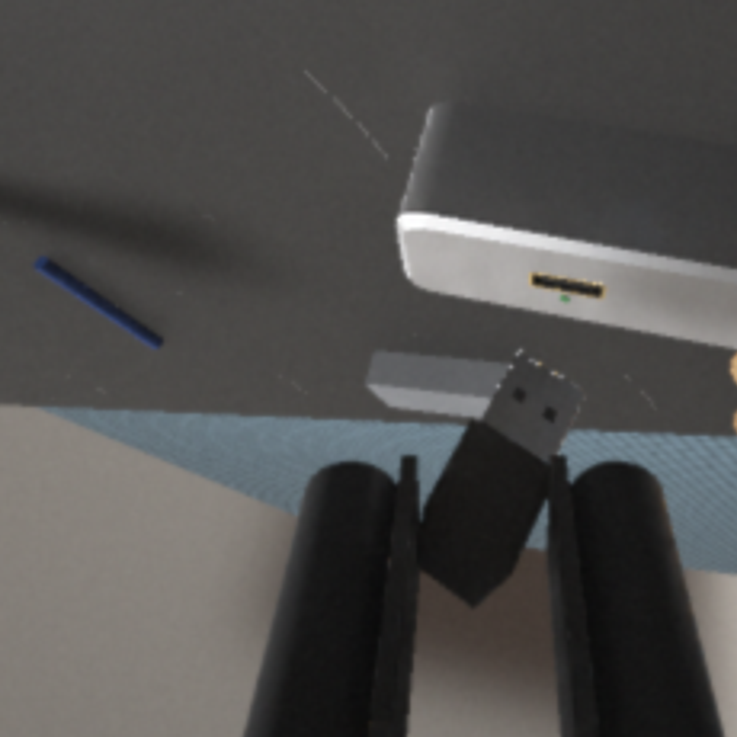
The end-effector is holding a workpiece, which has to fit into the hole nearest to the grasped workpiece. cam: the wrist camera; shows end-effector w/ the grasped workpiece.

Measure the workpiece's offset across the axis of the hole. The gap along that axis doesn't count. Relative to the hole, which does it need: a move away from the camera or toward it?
away
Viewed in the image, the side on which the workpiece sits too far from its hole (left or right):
Left
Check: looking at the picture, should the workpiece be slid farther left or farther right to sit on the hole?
Farther right
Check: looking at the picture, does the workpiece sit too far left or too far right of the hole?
Too far left
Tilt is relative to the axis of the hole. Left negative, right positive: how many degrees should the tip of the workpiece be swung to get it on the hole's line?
-20°
